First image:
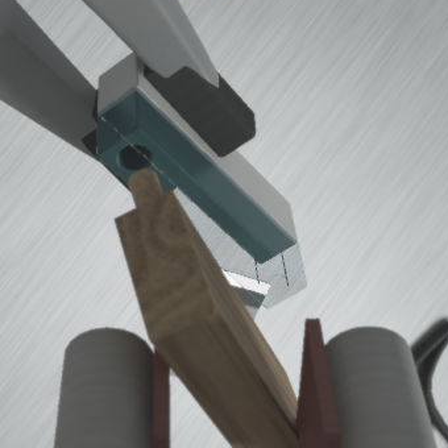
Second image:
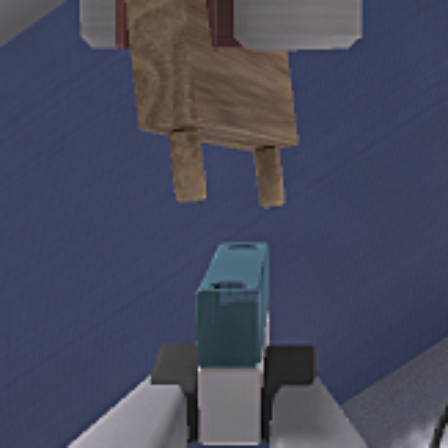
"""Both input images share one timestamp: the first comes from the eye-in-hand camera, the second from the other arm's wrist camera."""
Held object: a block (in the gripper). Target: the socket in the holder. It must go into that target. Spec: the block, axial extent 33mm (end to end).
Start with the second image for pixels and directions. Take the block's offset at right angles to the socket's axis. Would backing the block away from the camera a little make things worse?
No
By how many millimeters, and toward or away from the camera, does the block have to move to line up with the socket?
5.4 mm away from the camera.
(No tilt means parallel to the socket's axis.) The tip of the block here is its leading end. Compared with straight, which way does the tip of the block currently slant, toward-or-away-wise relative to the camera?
Toward the camera
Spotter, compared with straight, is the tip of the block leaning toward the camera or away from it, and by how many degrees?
Toward the camera, 9.9°
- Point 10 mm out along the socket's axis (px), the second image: (236, 204)
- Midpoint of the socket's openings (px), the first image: (207, 225)
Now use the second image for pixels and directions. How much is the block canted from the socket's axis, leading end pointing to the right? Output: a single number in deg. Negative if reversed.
+6.5
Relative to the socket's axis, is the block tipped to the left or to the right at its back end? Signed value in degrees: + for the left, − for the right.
+6.5
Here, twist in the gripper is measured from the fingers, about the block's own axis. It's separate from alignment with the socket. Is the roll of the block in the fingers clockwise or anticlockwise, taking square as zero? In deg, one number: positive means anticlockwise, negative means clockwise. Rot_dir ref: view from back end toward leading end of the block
+22.8
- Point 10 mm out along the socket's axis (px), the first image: (212, 266)
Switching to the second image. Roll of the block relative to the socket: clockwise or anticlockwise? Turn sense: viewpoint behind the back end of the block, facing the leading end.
Clockwise
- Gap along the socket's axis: 10.7 mm
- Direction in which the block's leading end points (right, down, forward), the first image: [-0.23, -0.61, 0.76]
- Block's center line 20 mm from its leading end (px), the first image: (224, 348)
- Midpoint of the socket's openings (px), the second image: (236, 264)
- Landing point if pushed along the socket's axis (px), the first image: (186, 209)
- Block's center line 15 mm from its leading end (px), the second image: (225, 112)
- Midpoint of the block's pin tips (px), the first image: (190, 252)
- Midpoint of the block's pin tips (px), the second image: (236, 203)
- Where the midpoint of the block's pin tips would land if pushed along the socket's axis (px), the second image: (237, 269)
